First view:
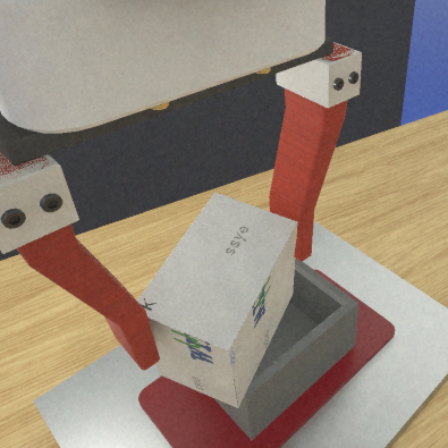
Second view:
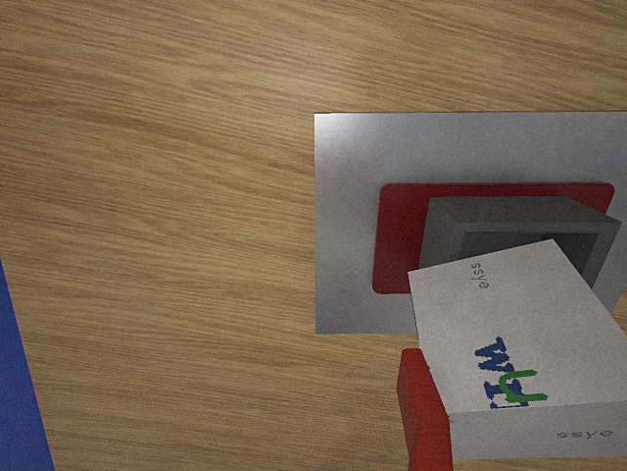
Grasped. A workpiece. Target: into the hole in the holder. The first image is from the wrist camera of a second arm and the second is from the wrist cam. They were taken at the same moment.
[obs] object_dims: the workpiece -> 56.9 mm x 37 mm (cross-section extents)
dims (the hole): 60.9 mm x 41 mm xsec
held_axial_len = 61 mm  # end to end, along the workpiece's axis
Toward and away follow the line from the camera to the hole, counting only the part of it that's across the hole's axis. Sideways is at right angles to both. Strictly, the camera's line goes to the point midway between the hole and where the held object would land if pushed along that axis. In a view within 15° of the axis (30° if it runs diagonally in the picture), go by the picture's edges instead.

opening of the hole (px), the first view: (271, 314)
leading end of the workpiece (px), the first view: (231, 332)
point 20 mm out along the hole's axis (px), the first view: (269, 286)
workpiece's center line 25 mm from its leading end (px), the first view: (227, 307)
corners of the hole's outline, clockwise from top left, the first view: (195, 326), (288, 262), (342, 302), (248, 379)
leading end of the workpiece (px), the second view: (481, 285)
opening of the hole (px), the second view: (522, 273)
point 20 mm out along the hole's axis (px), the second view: (551, 299)
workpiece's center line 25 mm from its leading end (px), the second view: (499, 332)
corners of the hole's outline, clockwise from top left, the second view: (467, 235), (603, 234), (571, 308), (451, 308)
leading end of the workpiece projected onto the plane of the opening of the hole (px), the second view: (472, 275)
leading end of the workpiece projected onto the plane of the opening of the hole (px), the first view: (232, 343)
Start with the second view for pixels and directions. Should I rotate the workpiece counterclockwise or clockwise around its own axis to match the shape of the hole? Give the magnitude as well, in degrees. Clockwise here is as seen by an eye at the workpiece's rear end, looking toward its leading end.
24° clockwise
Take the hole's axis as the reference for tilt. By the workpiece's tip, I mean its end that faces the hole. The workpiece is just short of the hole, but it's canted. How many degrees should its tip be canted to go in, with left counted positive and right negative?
+14°
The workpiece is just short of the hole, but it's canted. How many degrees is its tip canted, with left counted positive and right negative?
-14°
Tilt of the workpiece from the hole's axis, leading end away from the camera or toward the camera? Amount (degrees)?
3° toward
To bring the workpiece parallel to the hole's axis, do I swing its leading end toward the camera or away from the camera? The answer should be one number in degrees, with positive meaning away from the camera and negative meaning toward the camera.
3
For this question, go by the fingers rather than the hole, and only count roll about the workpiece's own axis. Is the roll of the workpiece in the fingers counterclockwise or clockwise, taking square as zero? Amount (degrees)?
25° counterclockwise
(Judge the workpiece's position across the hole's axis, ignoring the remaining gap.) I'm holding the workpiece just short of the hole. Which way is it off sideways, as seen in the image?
Left.
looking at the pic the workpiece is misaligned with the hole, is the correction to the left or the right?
to the right
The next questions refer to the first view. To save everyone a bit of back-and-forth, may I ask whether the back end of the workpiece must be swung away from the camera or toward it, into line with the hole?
Away
